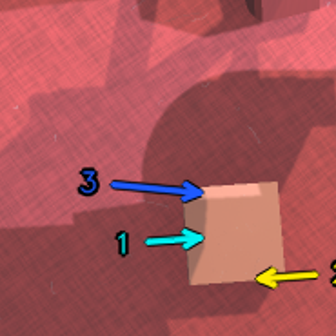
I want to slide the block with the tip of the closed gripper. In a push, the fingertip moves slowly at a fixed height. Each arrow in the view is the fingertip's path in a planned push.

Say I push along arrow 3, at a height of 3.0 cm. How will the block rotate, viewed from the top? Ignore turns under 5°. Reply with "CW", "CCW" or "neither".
CW
